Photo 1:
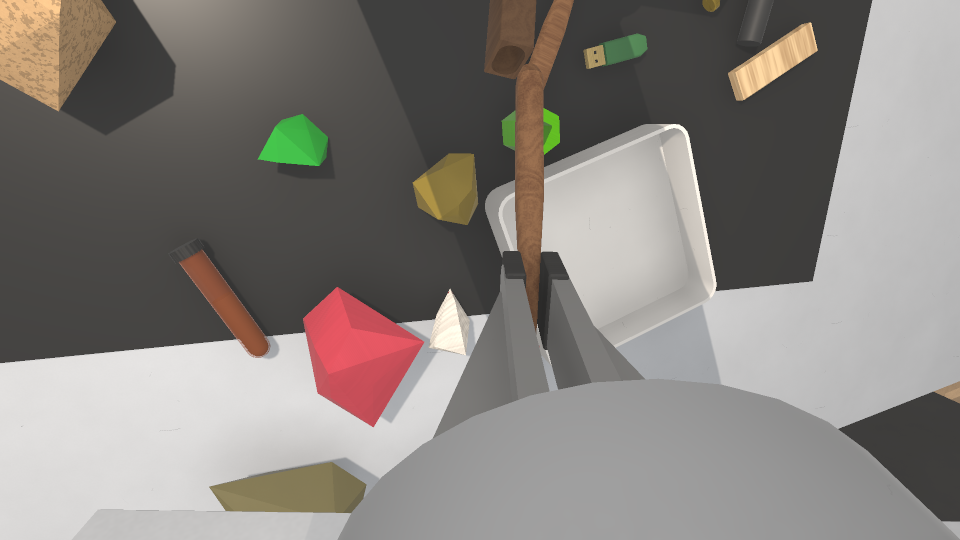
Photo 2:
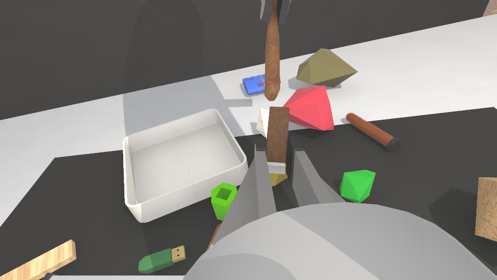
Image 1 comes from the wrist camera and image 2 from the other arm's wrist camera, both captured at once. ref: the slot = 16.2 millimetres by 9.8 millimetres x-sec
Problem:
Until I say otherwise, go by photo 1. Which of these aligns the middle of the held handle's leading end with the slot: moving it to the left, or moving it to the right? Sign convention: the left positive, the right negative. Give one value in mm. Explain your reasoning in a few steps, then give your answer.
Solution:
Leading end at (529, 71), slot at (507, 60)
Gap along the axis ≈ 7.8 mm
Pushed straight in, it lands at (530, 50)
Its miss has a component of 21.8 px to the right
Scale that way ≈ 2.89 px/mm
Offset = 21.8 / 2.89 = 7.5 mm
So: +7.5

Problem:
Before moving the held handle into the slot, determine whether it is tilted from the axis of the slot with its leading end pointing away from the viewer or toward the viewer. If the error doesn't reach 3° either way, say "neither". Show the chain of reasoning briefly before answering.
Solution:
If it were straight, the held handle would be seen about 55° from end-on
It's seen about 60° from end-on
Its rear end leans 60 - 55 = 5° away from the viewer, so its leading end points toward the viewer
So: toward

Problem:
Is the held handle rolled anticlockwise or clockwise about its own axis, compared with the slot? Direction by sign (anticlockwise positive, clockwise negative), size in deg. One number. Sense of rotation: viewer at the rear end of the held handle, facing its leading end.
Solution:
+15

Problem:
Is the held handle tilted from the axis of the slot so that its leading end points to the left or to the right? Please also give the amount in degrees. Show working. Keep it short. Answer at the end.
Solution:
Leading end at (529, 71)
50 mm back along its center line: (529, 215)
If it were straight, that would be at (520, 211)
The difference has a component of 8.9 px to the right
At about 3.16 px/mm, that's 8.9 / 3.16 = 2.8 mm
Its rear end leans asin(2.8 / 50) = 3° that way, so its leading end points to the left
So: left, 3°

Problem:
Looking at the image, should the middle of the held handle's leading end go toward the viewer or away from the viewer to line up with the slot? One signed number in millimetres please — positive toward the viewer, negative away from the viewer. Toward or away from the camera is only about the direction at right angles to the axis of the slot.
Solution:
-5.6

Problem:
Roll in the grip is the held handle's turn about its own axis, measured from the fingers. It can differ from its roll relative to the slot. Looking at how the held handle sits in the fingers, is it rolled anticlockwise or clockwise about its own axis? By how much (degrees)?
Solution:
0°
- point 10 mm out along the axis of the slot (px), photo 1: (506, 85)
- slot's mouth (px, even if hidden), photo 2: (279, 113)
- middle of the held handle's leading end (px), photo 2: (272, 97)
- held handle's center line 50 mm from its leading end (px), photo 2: (272, 40)
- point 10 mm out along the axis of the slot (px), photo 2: (280, 100)
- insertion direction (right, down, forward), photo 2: [-0.12, 0.93, -0.35]
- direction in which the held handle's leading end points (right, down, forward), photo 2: [-0.05, 0.90, -0.43]
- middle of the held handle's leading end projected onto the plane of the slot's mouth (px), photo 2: (271, 107)

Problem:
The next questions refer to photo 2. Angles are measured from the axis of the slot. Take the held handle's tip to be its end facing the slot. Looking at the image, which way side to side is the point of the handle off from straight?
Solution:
Right

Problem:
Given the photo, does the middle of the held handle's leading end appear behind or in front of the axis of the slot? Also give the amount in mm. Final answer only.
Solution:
in front, 7.3 mm

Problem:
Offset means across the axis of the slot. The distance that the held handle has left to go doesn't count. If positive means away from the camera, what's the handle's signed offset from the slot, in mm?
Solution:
-7.3 mm
